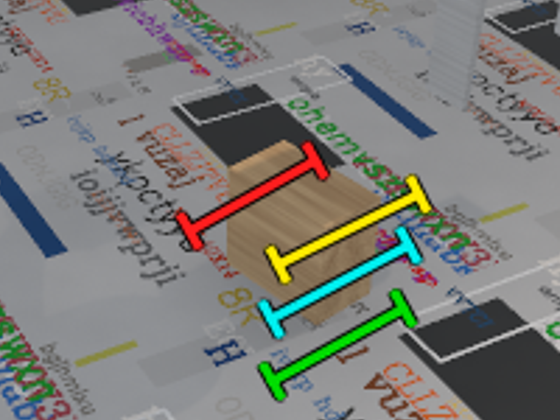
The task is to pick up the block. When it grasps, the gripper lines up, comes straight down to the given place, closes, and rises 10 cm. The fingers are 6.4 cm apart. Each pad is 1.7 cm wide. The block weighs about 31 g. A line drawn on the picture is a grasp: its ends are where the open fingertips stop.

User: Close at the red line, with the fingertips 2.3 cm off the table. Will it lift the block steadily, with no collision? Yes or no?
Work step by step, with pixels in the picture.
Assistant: Open fingertips: (189, 231) and (315, 160)
Way in: clear.
The fingers overlap it by 1.8 cm from their tips.
Width at the pads: 2.6 cm
Once gripped, the pads press on it head-on.
Weight: about 31 g
Center of mass: (300, 231), 2.1 cm horizontally from the middle of where it's gripped
The pads can hold that.
Answer: Yes
